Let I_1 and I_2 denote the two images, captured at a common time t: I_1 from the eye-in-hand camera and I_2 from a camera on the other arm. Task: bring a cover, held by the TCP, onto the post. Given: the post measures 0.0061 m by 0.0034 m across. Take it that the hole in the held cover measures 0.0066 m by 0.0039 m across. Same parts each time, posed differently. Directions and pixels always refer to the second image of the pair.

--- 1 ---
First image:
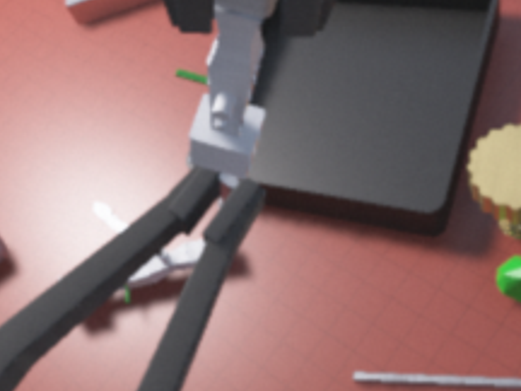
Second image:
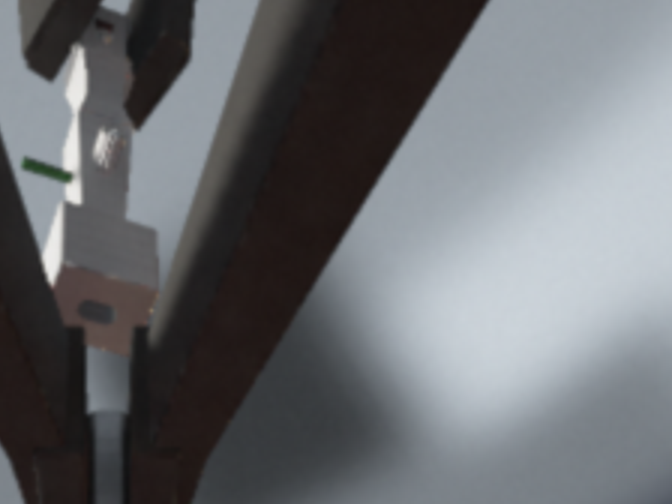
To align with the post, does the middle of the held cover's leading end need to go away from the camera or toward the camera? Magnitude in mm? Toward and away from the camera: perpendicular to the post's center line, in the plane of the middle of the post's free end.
0.4 mm toward
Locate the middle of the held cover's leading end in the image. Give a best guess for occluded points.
(97, 312)
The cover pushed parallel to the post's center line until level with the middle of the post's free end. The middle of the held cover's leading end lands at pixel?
(96, 419)

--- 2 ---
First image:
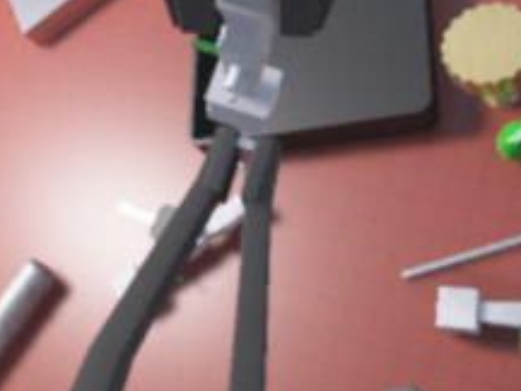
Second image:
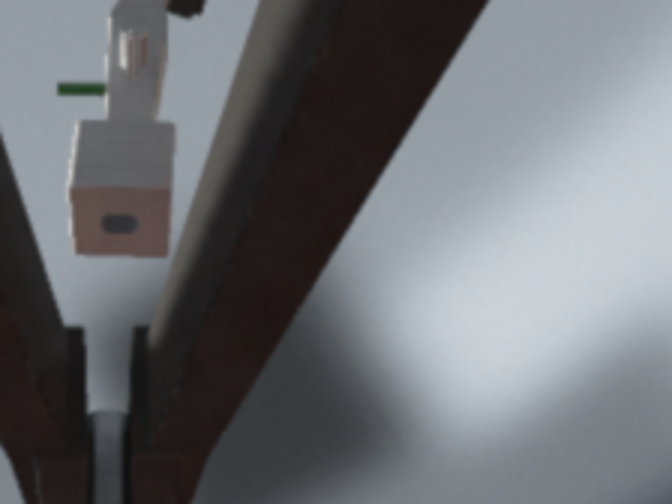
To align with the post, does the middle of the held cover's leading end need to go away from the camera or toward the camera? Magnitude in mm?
0.3 mm away
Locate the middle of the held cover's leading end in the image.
(119, 223)
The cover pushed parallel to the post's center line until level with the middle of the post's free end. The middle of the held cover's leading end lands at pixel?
(120, 416)
